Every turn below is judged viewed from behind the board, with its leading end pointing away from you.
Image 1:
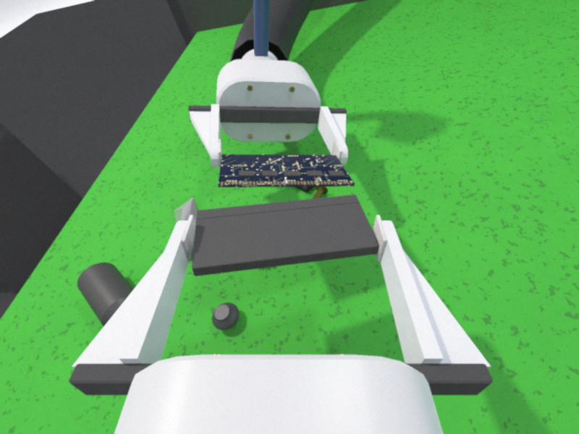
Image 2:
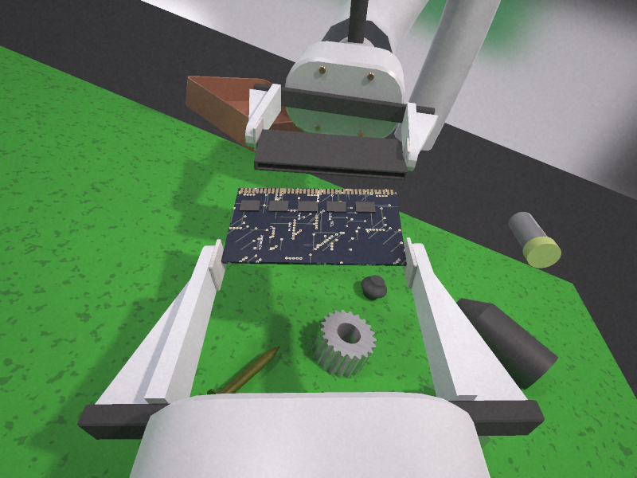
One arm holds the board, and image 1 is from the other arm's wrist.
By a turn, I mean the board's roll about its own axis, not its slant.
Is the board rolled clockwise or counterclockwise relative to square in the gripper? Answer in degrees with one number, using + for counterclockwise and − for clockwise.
0
